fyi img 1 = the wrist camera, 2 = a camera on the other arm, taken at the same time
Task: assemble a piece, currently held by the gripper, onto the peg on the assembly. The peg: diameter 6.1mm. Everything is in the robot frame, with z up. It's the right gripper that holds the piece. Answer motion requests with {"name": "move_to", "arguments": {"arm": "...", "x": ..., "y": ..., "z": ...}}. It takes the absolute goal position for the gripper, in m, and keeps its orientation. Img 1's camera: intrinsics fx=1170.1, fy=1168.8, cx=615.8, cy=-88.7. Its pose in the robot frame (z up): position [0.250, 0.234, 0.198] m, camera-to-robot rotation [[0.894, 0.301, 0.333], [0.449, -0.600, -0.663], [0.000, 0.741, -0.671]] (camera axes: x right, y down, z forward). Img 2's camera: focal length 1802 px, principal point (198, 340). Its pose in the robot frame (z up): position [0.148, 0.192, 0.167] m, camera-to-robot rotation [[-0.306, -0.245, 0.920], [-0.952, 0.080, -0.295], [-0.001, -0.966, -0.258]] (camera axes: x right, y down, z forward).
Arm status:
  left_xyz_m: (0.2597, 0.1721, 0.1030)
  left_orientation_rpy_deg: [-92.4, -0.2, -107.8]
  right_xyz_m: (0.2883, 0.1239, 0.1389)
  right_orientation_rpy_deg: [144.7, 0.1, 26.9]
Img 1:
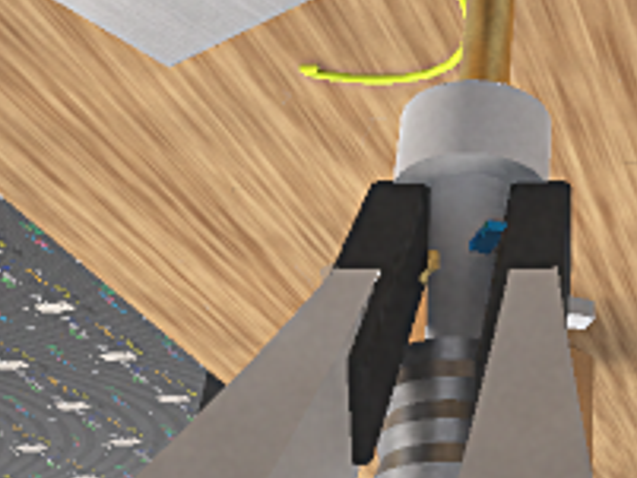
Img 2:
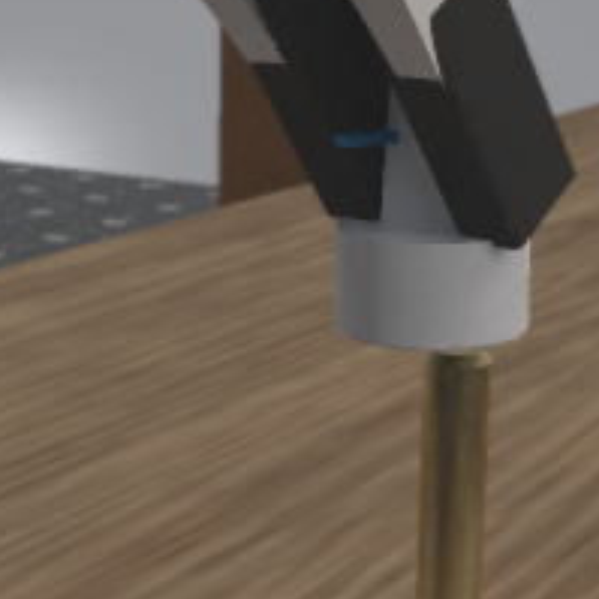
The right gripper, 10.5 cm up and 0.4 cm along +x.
{"name": "move_to", "arguments": {"arm": "right", "x": 0.2923, "y": 0.1239, "z": 0.2439}}

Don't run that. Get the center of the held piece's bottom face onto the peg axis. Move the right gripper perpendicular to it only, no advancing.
{"name": "move_to", "arguments": {"arm": "right", "x": 0.2899, "y": 0.1204, "z": 0.1389}}
